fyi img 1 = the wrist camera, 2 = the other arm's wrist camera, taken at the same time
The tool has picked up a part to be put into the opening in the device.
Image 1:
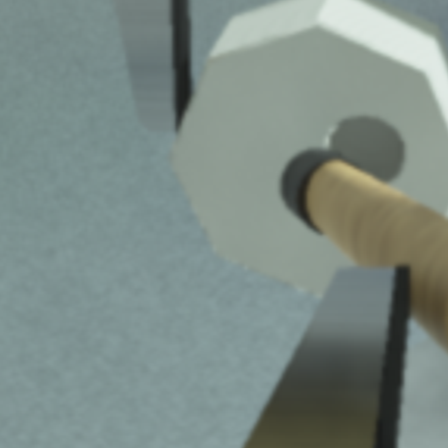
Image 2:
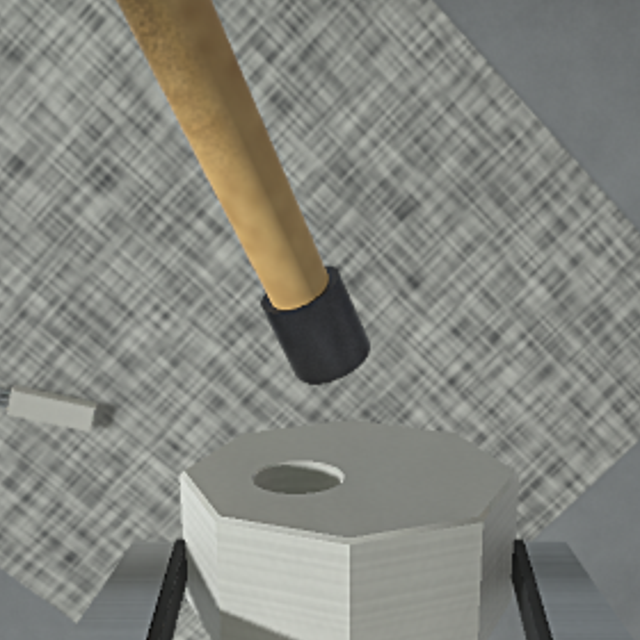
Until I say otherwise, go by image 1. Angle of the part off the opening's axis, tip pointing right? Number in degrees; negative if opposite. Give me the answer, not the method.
-16

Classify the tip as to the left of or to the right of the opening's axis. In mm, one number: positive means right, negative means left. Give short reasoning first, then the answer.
Tip at [315, 184], opening at [365, 153]
Gap along the axis ≈ 13.8 mm
Pushed straight in, it lands at [332, 137]
Its miss has a component of 36.3 px left
Scale that way ≈ 8.14 px/mm
Offset = 36.3 / 8.14 = 4.5 mm
=> -4.5

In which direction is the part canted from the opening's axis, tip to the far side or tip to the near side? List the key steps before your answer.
Tip at [315, 184]
30 mm back along its center line: [387, 236]
If it were straight, that would be at [270, 314]
The difference has a component of 92.4 px to the near side
At about 9.06 px/mm, that's 92.4 / 9.06 = 10.2 mm
Its back end leans asin(10.2 / 30) = 20° that way, so its tip points to the far side
=> Far side
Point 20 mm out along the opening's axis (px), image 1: [344, 225]
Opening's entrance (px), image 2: [297, 476]
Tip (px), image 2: [333, 361]
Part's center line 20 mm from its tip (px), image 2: [254, 191]
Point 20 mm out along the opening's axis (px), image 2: [294, 298]
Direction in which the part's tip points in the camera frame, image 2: [0.37, 0.76, 0.54]
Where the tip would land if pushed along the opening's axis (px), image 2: [334, 483]
